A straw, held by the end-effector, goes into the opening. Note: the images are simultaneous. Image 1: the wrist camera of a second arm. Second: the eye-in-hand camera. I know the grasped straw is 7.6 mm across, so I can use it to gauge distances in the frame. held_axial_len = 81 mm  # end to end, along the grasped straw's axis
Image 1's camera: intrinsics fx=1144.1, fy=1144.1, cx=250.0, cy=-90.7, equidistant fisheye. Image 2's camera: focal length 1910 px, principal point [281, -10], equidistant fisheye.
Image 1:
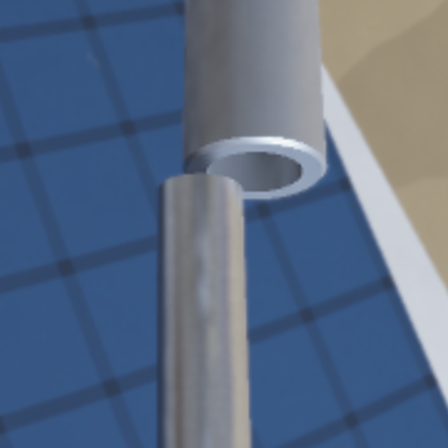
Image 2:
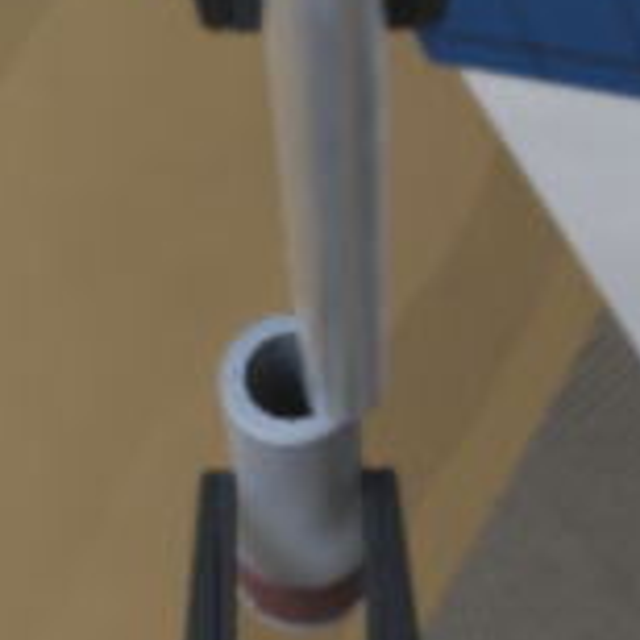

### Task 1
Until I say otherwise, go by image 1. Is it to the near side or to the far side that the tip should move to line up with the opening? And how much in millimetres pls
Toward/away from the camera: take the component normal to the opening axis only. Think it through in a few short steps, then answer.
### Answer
Image 1: tip at [199, 191], opening at [254, 172]
Image 2: tip at [344, 383], opening at [291, 376]
Let g be the gap along the axis, d the offset away from image 1's camera, and s the offset to the right in image 1
s ≈ -4.9 mm
In image 1 it looks 1.6 mm out along the axis: 0.91 g + 0.42 d + 0.01 s = 1.6
In image 2 it looks -1.1 mm out along the axis: 0.36 g + 0.93 d + 0.06 s = -1.1
Solving: g = 2.7 mm, d = -1.9 mm
Final answer: Far side, 1.9 mm
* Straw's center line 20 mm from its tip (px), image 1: [202, 410]
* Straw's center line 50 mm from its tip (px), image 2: [330, 121]
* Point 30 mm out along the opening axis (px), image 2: [280, 239]
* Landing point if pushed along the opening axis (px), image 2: [344, 394]
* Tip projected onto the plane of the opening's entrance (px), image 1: [200, 164]
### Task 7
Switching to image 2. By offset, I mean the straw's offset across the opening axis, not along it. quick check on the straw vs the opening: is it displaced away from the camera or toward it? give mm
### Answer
toward the camera, 2.0 mm
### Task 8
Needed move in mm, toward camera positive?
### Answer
-2.0 mm
